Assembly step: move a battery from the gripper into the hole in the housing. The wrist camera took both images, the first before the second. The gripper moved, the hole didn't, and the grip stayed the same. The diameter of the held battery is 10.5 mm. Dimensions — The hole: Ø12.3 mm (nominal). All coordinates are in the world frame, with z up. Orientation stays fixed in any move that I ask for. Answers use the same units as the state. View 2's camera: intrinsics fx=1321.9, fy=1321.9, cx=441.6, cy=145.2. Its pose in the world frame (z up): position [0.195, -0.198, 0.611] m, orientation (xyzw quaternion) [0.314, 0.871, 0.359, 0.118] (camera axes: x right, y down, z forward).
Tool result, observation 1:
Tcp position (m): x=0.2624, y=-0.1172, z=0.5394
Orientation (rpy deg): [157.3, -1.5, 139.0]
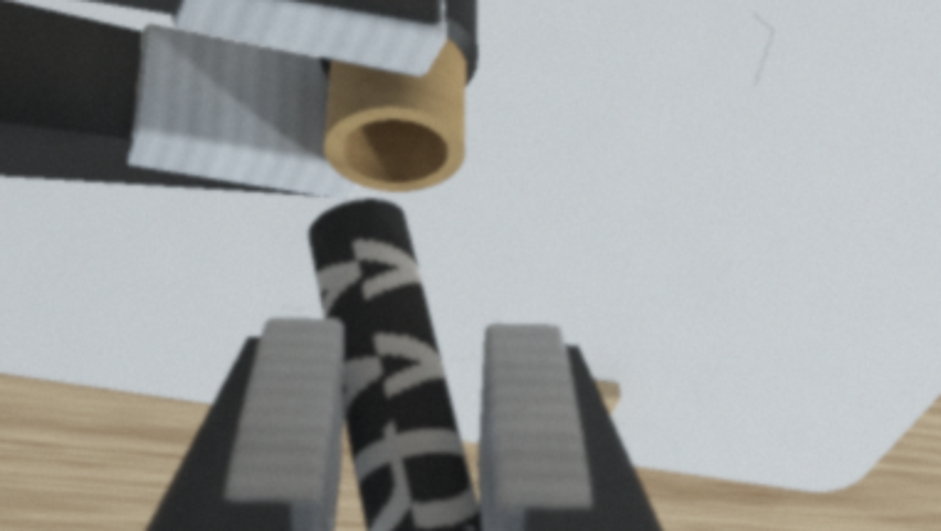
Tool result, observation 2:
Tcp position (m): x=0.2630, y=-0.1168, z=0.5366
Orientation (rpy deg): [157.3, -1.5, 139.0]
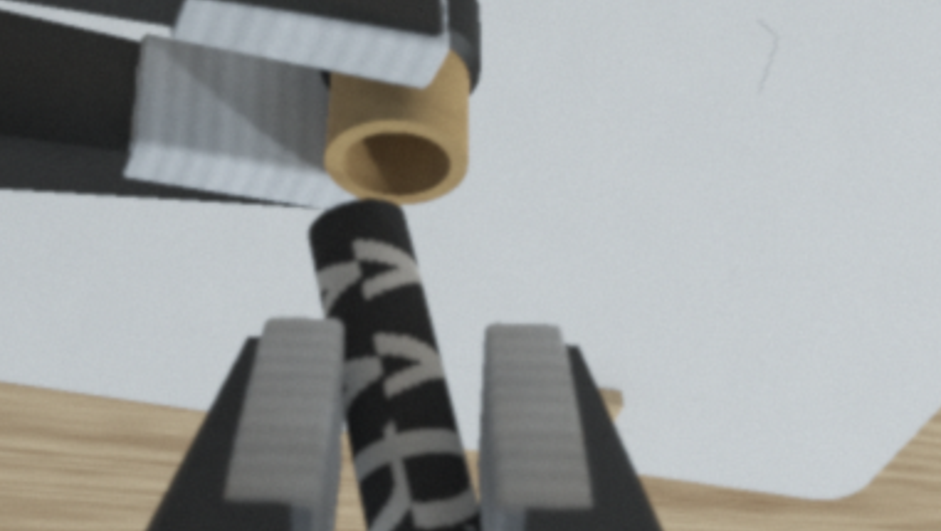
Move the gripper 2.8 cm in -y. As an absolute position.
x=0.2630, y=-0.1448, z=0.5366

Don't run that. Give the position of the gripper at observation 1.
x=0.2624, y=-0.1172, z=0.5394

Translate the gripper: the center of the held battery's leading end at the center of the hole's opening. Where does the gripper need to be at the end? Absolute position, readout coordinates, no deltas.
x=0.2622, y=-0.1114, z=0.5243
